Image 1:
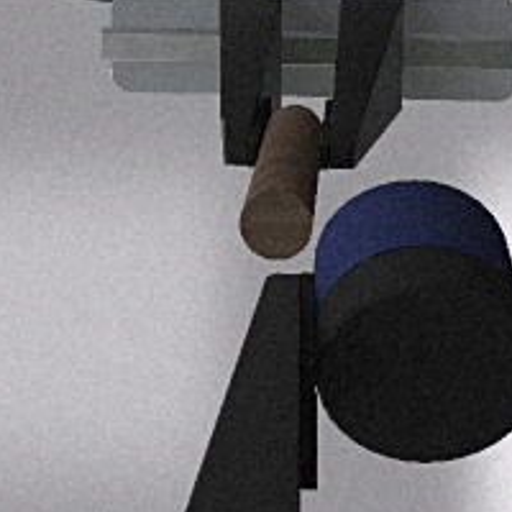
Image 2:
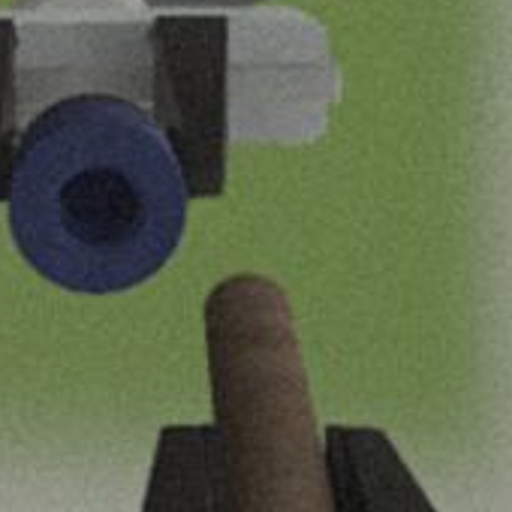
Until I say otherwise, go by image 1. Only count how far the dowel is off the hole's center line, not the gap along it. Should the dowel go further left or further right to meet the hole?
right
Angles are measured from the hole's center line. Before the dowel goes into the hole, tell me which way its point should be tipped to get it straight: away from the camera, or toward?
Away
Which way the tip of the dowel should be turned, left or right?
It should be turned to the right.
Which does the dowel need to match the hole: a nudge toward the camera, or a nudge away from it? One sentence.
It needs a nudge toward the camera.
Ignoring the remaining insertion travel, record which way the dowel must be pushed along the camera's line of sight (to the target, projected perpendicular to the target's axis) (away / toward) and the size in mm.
Toward, 8.0 mm
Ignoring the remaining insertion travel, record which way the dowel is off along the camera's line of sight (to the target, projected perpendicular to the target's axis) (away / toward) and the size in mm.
Away, 8.0 mm
